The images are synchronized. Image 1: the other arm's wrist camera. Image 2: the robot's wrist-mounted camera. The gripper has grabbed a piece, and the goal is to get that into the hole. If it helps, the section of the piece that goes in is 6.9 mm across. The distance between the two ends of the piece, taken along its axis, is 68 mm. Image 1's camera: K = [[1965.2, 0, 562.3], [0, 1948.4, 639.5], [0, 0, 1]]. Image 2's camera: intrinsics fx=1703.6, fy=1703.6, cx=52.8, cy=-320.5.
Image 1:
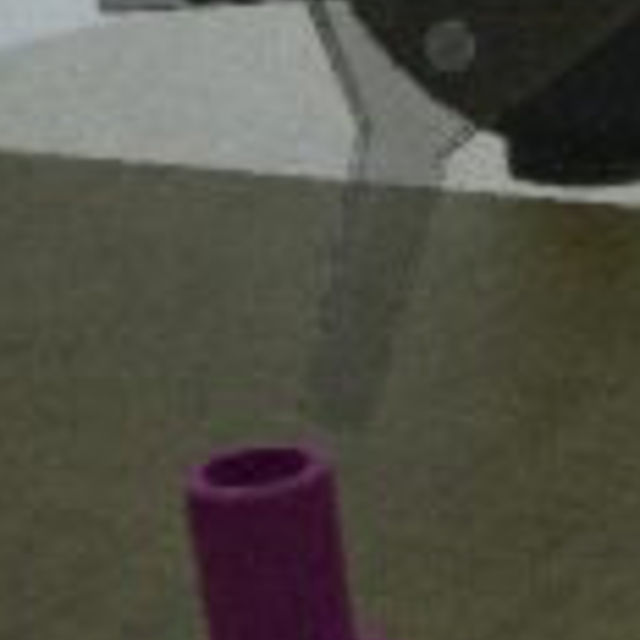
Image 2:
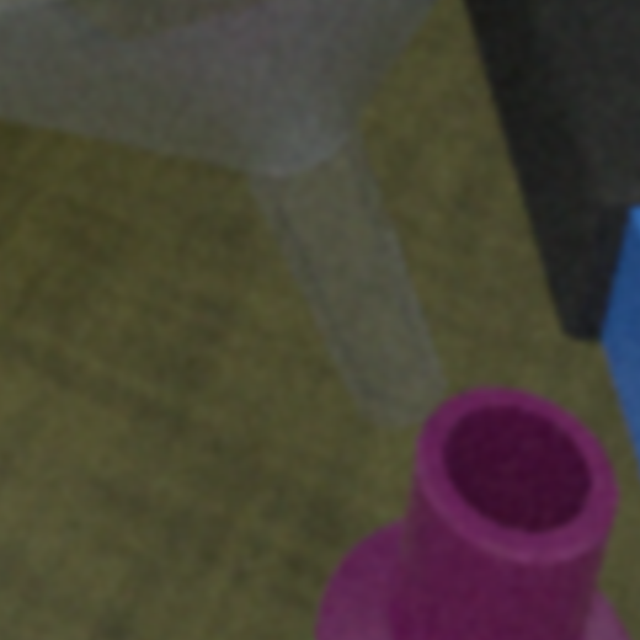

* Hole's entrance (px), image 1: (256, 467)
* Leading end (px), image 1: (334, 416)
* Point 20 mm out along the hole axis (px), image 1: (218, 220)
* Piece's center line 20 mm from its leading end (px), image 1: (396, 171)
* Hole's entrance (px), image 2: (516, 466)
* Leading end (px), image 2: (399, 387)
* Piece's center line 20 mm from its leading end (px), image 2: (303, 158)
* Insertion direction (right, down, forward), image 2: [0.00, 0.87, 0.49]
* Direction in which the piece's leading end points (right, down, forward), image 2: [0.35, 0.82, 0.45]
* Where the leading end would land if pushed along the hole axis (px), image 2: (391, 438)
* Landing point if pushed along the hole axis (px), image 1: (341, 472)
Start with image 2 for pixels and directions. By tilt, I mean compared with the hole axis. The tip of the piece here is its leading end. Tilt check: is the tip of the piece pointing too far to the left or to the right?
right
